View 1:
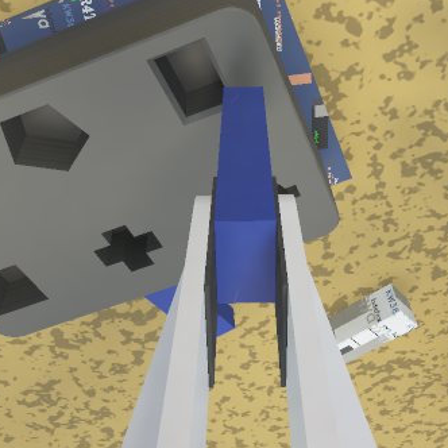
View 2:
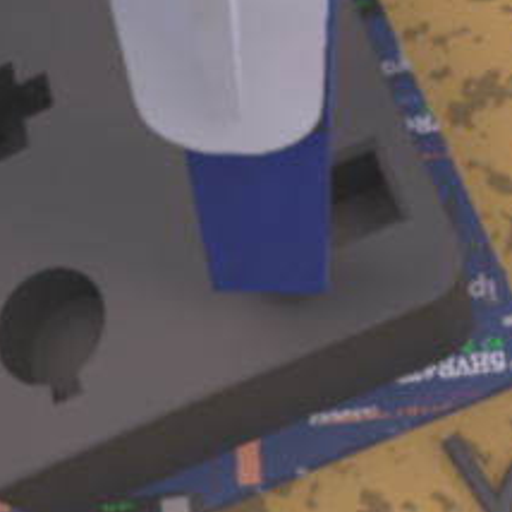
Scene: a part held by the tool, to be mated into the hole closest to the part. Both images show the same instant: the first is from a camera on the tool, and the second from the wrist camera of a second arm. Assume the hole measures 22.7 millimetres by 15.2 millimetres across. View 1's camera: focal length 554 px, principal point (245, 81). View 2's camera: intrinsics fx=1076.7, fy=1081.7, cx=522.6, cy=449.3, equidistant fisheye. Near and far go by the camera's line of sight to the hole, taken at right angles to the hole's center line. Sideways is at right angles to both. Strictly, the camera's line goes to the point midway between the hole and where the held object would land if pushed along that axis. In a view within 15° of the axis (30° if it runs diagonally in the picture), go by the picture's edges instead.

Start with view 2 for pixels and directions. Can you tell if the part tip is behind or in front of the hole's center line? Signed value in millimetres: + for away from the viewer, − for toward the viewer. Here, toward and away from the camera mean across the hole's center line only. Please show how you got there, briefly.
View 2: tip at (271, 262), hole at (326, 203)
View 1: tip at (243, 116), hole at (193, 83)
Let g be the gap along the axis, d the offset away from view 2's camera, and s the offset to the right in view 2
s ≈ -12.9 mm
In view 2 it looks -5.3 mm out along the axis: 0.48 g + 0.88 d + 0.06 s = -5.3
In view 1 it looks 14.4 mm across the axis (right is positive): -0.88 d - 0.48 s = 14.4
Solving: g = 7.7 mm, d = -9.3 mm
Answer: -9.3

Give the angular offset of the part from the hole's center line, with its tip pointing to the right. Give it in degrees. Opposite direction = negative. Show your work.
Tip at (271, 262)
30 mm back along its center line: (263, 163)
If it were straight, that would be at (222, 179)
The difference has a component of 43.4 px to the right
At about 7.11 px/mm, that's 43.4 / 7.11 = 6.1 mm
Its rear end leans asin(6.1 / 30) = 12° that way, so its tip points to the left
Answer: -12

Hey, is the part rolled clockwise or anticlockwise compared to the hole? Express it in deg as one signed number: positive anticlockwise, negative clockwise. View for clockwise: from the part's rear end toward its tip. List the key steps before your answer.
Across its tip, its midline runs from (215, 261) to (328, 263)
Matched to the hole, that would run from (217, 279) to (325, 245)
So it's rolled about 21° clockwise
Answer: -21

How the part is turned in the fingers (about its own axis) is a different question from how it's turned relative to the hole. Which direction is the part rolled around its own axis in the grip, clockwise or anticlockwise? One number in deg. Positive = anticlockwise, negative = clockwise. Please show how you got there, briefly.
Across its tip, its midline runs from (215, 261) to (328, 263)
Square in the fingers, that would run from (215, 261) to (328, 263)
So it's rolled about 0°
Answer: 0
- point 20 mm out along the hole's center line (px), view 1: (194, 124)
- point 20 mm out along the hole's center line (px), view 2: (303, 148)
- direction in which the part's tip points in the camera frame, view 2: [-0.17, 0.31, 0.94]
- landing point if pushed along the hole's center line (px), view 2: (282, 279)
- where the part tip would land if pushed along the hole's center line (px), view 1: (241, 101)

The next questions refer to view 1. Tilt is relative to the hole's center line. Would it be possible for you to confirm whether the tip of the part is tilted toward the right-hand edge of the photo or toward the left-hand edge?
It is tilted toward the right-hand edge.

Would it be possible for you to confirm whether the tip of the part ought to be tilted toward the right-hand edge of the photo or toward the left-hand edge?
It ought to be tilted toward the left-hand edge.
